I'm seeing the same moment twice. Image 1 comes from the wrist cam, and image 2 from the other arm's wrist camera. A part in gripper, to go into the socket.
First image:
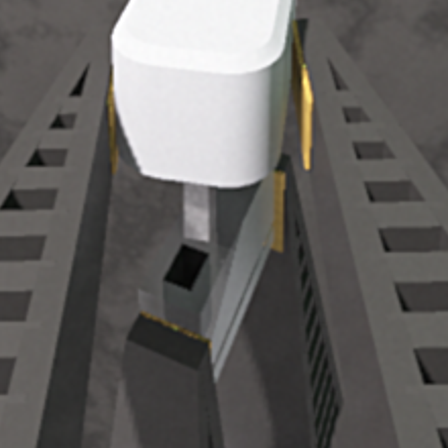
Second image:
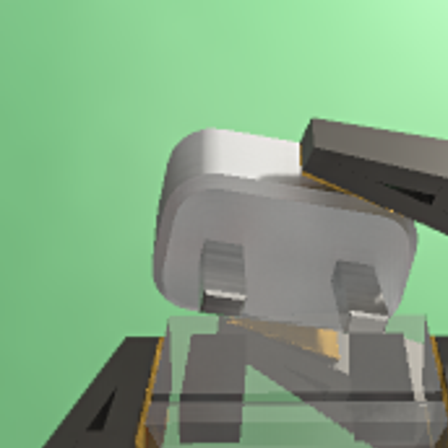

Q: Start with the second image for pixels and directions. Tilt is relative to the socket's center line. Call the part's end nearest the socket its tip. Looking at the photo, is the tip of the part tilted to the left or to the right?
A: To the right.

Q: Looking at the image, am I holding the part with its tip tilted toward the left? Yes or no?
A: No
